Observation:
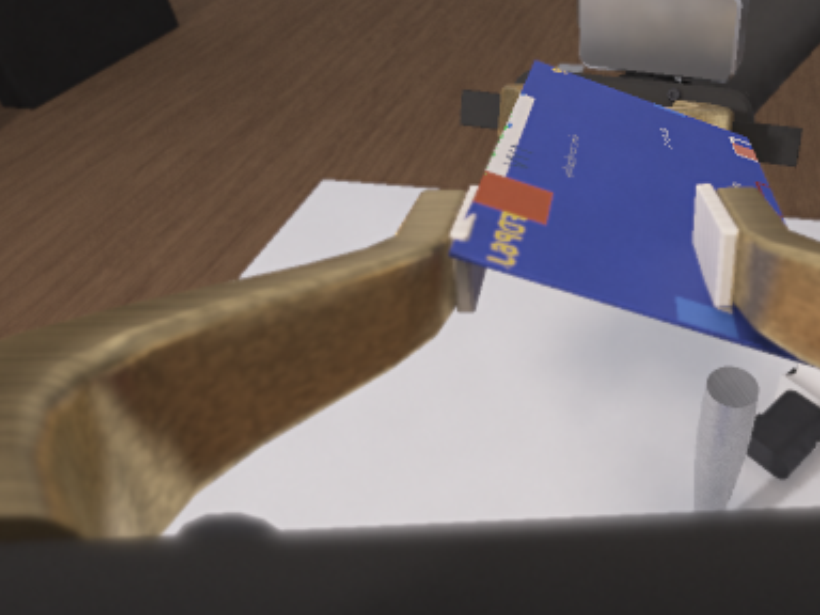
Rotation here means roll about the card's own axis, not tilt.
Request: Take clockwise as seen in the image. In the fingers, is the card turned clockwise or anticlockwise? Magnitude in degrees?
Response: 19° clockwise
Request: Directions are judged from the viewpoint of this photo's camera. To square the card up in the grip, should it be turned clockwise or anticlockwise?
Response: anticlockwise
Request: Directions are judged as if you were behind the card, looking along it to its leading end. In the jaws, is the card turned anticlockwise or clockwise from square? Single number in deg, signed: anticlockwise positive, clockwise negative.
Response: -19
